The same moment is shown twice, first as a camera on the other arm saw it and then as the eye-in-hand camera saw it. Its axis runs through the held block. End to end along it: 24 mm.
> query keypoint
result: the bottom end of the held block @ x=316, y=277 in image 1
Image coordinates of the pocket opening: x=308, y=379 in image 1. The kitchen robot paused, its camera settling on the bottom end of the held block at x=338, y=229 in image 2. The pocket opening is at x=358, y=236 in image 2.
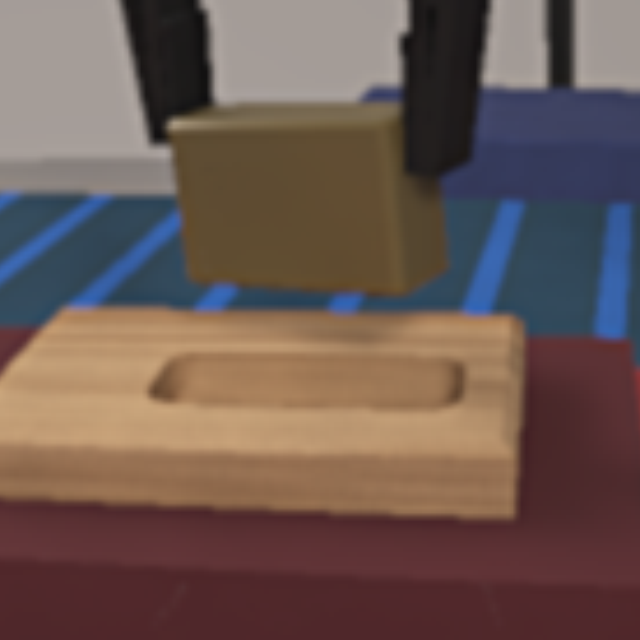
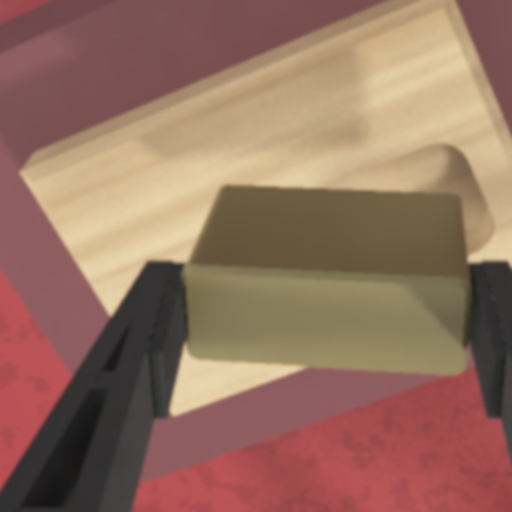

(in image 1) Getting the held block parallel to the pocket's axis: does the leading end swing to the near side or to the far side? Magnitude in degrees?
far side, 1.6 degrees
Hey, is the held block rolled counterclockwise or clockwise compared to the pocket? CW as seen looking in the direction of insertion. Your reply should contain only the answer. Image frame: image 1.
clockwise
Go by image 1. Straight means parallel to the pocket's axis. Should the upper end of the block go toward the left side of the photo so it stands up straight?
No
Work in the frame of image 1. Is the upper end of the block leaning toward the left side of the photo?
Yes
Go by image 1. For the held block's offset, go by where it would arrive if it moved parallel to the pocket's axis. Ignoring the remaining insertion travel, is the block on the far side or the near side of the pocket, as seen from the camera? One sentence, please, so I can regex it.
It is on the far side.
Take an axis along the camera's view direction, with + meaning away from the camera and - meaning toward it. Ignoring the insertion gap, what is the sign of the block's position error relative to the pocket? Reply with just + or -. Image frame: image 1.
+
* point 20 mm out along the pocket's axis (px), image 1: x=304, y=241
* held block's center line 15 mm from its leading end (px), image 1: x=304, y=174
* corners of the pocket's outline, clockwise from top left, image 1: x=173, y=351, x=468, y=357, x=460, y=411, x=138, y=403
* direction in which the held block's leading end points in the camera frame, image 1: [0.15, 0.94, 0.30]
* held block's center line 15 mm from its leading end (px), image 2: x=330, y=284
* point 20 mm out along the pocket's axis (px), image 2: x=361, y=303
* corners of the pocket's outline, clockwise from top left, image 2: x=213, y=230, x=456, y=133, x=504, y=242, x=269, y=330
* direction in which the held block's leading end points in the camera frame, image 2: [0.09, -0.37, 0.92]
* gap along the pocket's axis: 12.3 mm
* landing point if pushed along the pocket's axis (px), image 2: x=338, y=193
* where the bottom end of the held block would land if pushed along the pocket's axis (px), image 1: x=319, y=358
